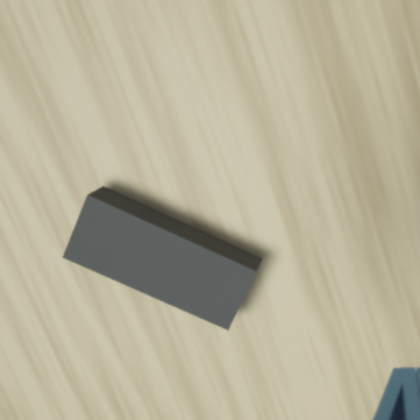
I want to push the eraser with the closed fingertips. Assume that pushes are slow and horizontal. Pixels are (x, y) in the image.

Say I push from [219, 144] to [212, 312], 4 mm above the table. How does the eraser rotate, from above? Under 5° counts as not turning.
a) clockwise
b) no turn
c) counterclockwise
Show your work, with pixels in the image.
In the image, it goes mostly down.
The center of mass is at [165, 258].
The push's line passes right of the center of mass.
Pushing down, right of the center of mass, turns it clockwise.
Answer: a
